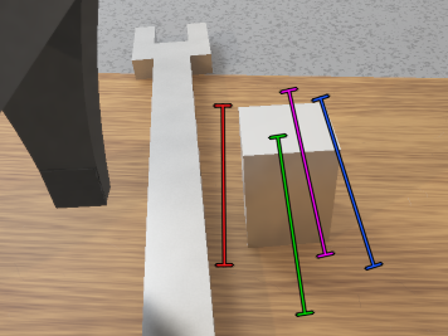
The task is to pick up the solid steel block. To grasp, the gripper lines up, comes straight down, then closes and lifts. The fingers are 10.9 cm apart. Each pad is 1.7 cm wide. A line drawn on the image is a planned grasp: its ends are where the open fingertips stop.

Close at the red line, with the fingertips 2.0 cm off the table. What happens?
A finger catches its edge, and pushes it aside.
